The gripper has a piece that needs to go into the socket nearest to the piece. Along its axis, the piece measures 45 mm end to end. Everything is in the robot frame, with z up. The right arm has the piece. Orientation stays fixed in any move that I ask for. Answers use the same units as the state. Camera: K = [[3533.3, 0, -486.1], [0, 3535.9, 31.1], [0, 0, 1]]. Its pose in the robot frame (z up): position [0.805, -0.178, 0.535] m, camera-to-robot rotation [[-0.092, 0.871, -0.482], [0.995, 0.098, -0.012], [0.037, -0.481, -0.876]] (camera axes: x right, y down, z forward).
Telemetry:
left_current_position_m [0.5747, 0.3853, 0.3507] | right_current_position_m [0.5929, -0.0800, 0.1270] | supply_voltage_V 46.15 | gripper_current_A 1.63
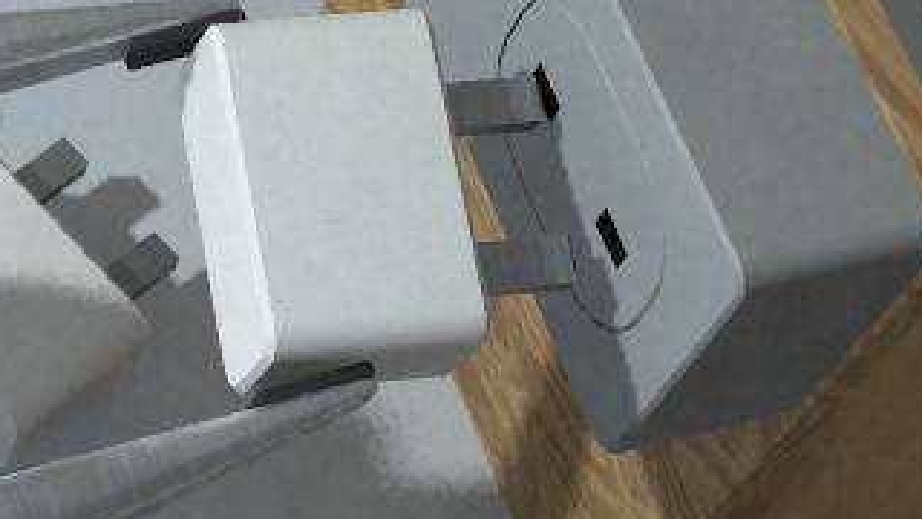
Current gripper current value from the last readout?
1.63 A
